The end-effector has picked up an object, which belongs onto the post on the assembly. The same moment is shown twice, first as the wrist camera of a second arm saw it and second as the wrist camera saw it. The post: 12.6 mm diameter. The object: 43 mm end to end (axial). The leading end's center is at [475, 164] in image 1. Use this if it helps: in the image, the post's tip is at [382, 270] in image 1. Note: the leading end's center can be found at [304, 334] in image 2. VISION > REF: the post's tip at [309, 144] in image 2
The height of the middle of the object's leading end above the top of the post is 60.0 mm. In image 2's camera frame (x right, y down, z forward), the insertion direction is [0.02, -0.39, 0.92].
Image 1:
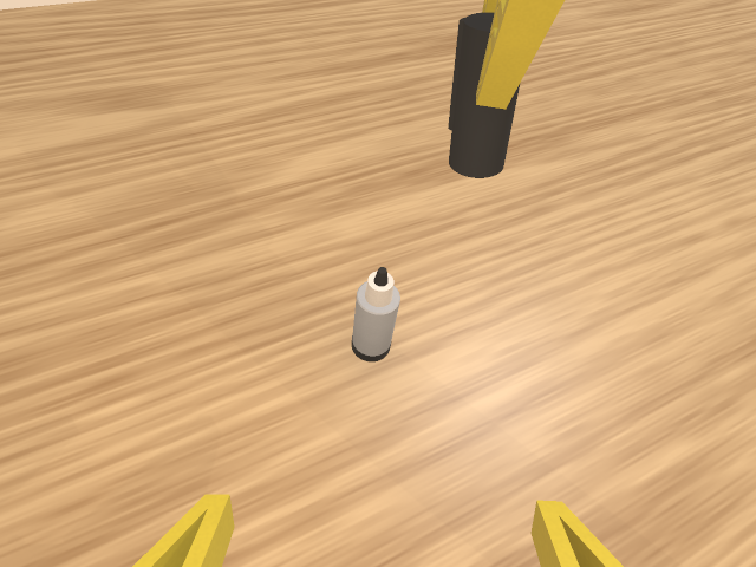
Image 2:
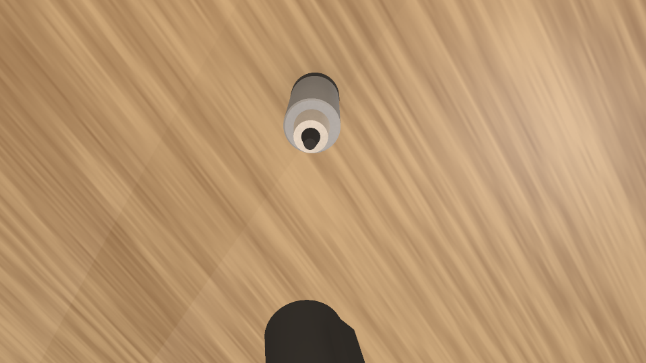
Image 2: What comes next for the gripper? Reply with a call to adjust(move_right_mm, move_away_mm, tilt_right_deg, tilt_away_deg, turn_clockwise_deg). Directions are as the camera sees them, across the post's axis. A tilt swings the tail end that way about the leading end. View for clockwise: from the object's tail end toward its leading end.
adjust(-2.7, -24.7, -8, 7, 0)
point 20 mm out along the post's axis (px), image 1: [387, 238]
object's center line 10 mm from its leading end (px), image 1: [480, 135]
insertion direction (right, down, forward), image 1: [-0.09, 0.61, 0.79]
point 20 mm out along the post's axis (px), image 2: [307, 167]
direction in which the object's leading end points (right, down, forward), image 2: [-0.12, -0.29, 0.95]
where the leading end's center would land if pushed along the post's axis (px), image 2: [312, 214]
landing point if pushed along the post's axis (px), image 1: [440, 277]
